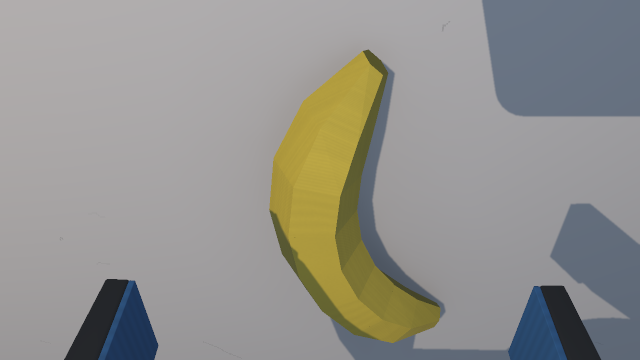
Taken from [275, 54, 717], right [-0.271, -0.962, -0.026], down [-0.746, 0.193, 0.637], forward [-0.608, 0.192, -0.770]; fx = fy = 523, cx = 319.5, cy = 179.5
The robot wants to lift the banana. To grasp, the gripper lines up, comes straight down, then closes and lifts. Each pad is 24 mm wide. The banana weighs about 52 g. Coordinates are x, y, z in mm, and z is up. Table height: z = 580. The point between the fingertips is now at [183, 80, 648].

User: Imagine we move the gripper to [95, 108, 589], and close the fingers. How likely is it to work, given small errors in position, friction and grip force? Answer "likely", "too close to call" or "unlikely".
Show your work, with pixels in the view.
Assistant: Open fingertips: [224, 328] and [417, 331]
Their height above the table: 9 mm
Way in: a finger hits the banana at [423, 325].
Answer: unlikely

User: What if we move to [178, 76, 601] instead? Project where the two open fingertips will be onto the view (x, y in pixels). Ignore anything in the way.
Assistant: [211, 185] and [489, 188]

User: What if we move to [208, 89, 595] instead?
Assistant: [127, 102] and [425, 103]
